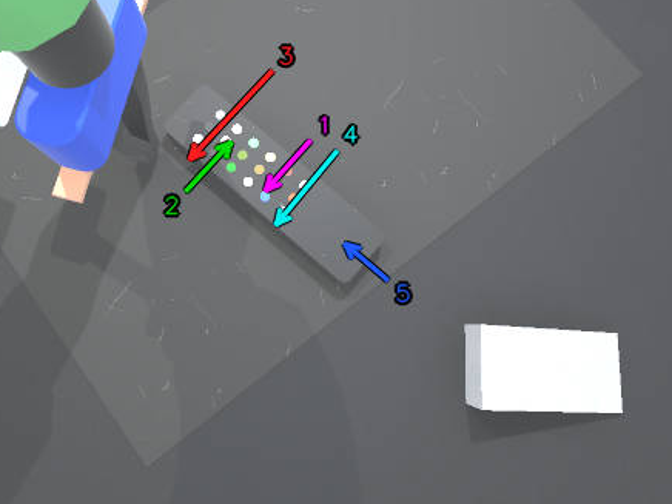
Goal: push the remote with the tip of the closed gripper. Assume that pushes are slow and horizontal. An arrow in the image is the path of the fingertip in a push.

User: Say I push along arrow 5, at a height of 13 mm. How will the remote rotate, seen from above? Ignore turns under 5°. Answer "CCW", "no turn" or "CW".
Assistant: no turn
